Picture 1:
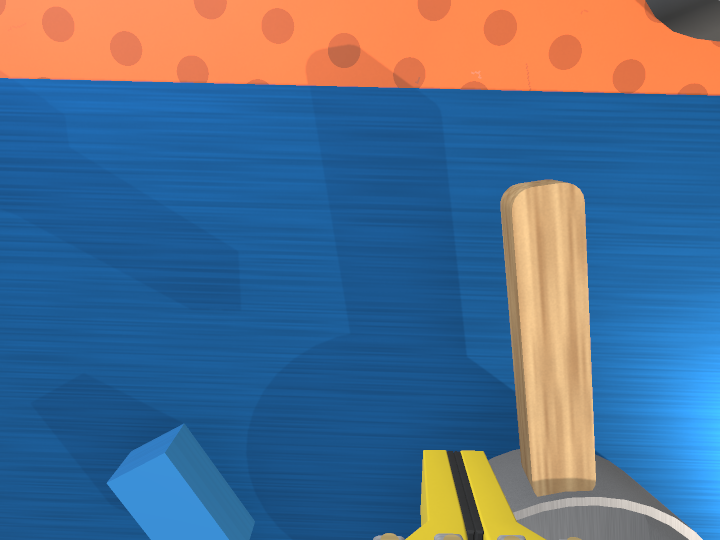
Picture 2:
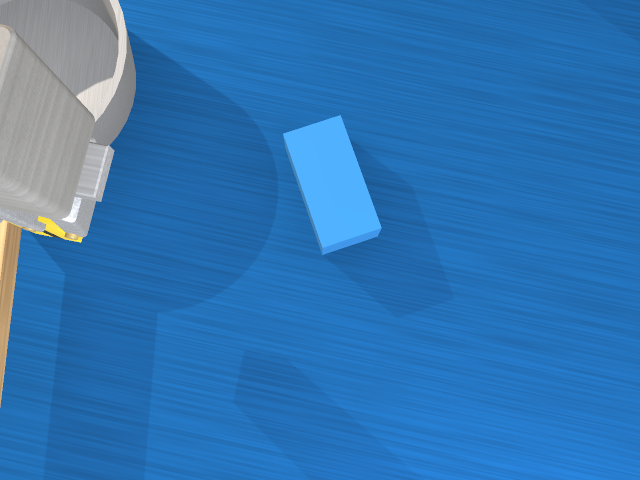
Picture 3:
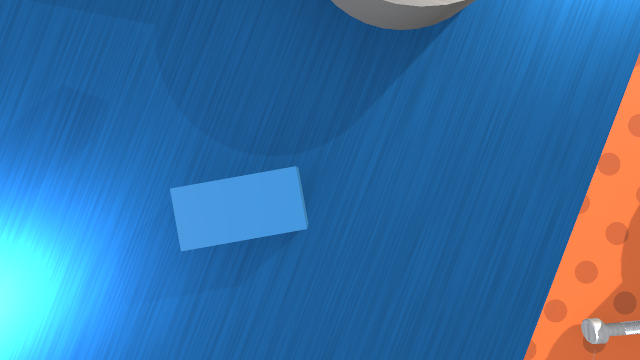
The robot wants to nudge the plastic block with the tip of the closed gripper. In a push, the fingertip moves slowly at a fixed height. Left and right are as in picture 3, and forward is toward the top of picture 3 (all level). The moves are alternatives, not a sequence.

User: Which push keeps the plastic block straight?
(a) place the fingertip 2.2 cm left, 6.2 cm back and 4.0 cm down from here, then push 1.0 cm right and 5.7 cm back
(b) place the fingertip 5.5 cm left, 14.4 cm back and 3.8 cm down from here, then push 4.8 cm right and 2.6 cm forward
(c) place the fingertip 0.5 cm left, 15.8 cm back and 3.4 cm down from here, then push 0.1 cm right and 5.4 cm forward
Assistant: (b)

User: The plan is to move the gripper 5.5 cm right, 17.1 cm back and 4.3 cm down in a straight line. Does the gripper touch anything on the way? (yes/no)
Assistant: yes

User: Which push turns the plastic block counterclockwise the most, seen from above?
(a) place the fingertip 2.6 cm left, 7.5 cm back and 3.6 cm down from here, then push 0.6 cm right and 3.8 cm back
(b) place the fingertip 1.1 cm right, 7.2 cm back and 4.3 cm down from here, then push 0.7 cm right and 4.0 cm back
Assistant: (a)

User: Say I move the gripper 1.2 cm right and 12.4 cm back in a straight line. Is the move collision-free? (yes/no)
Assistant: yes

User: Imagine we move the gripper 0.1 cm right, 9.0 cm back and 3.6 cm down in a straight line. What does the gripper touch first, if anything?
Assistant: The plastic block
